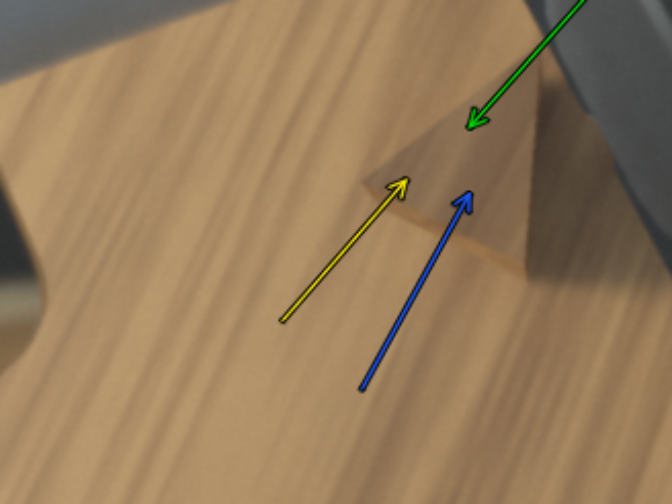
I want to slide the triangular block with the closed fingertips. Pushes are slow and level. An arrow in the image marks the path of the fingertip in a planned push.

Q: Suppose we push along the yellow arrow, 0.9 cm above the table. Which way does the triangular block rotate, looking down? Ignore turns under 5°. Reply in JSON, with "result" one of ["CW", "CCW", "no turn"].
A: {"result": "CW"}
